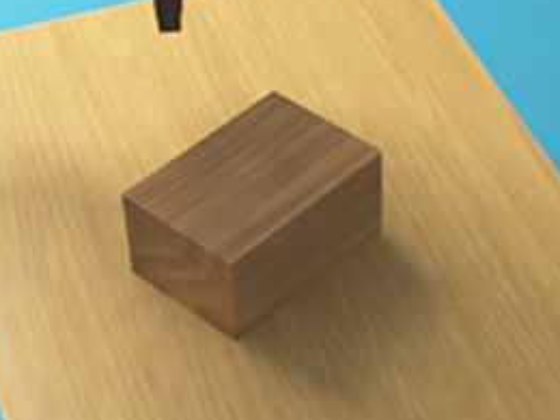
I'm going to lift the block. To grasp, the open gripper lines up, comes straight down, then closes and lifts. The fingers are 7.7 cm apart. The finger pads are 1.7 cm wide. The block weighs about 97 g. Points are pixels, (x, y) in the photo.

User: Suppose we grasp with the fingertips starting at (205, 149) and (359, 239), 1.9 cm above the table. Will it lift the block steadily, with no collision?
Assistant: Yes
